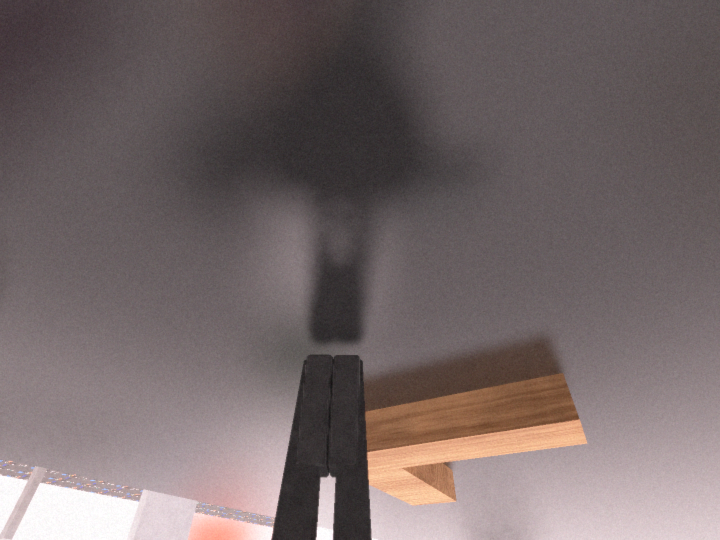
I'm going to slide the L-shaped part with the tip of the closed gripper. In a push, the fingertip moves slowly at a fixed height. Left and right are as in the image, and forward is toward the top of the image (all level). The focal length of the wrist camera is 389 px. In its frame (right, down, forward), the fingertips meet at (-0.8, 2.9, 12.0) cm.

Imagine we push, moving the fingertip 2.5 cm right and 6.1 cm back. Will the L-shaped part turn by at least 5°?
No

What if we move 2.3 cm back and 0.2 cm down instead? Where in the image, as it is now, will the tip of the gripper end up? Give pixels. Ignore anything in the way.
(338, 388)

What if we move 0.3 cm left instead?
(323, 363)
